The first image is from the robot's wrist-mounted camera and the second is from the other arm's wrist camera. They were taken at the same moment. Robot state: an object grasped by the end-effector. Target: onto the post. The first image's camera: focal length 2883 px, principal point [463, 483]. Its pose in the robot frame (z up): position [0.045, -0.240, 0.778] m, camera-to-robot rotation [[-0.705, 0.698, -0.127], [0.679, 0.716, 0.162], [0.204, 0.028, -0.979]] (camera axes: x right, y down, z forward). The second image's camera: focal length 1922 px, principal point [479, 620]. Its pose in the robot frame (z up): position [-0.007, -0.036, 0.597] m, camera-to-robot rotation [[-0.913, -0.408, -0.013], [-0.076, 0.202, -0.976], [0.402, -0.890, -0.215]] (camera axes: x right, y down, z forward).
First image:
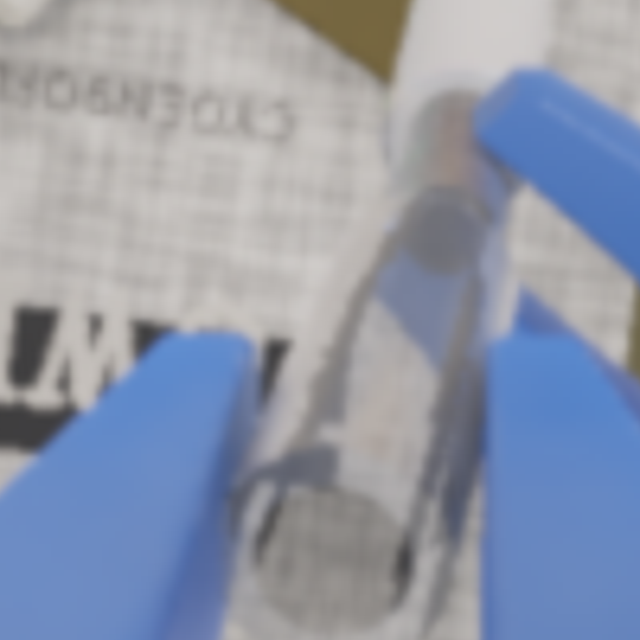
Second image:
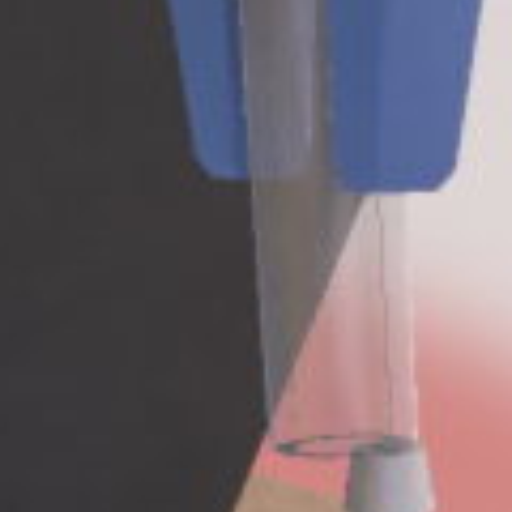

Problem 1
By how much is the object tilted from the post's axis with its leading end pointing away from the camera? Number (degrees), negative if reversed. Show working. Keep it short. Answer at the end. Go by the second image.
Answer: If it were straight, the object would be seen about 79° from end-on
It's seen about 81° from end-on
Its tail end leans 81 - 79 = 2° further from the camera, so its leading end points nearer to the camera
Answer: -2

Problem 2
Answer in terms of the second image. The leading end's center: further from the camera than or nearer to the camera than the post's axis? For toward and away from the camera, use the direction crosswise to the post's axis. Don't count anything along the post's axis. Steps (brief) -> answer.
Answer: The second image: leading end at [344, 445], post at [387, 447]
The first image: leading end at [422, 283], post at [446, 230]
Let g be the gap along the axis, d the offset away from the second image's camera, and s the offset to the right in the second image
s ≈ -4.2 mm
In the second image it looks 0.2 mm out along the axis: 0.98 g + 0.2 d = 0.2
In the first image it looks -1.1 mm across the axis (right is positive): -0.87 d + 0.5 s = -1.1
Solving: g = 0.4 mm, d = -1.1 mm
Answer: nearer

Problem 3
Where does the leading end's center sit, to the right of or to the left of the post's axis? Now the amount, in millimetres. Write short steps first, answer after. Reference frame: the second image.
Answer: Leading end at [344, 445], post at [387, 447]
Gap along the axis ≈ 0.5 mm
Pushed straight on, it lands at [344, 450]
Its miss has a component of 43.6 px to the left
Scale that way ≈ 10.41 px/mm
Offset = 43.6 / 10.41 = 4.2 mm
Answer: 4.2 mm left

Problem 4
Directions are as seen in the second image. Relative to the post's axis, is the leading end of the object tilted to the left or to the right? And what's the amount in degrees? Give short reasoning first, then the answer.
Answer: Leading end at [344, 445]
30 mm back along its center line: [324, 122]
If it were straight, that would be at [335, 122]
The difference has a component of 10.9 px to the left
At about 10.95 px/mm, that's 10.9 / 10.95 = 1.0 mm
Its tail end leans asin(1.0 / 30) = 2° that way, so its leading end points to the right
Answer: 2° right
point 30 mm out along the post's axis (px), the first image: [425, 364]
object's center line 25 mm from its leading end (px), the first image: [385, 399]
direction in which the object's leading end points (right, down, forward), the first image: [0.09, -0.37, 0.92]
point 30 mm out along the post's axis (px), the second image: [380, 126]
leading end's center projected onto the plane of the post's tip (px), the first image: [423, 281]

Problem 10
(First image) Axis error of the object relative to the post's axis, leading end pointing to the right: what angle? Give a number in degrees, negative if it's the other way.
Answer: +3
